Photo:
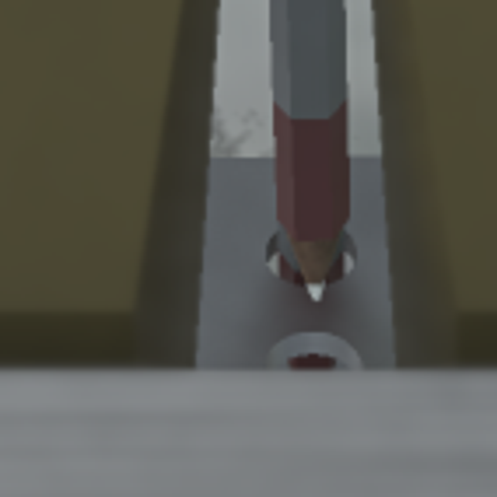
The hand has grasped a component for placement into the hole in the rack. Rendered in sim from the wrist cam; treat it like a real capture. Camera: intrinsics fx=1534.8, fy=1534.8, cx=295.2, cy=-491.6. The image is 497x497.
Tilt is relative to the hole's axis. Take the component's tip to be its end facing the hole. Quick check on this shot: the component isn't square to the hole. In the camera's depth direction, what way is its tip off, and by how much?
Toward the camera, 2°

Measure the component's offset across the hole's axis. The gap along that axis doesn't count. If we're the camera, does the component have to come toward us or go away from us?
toward us
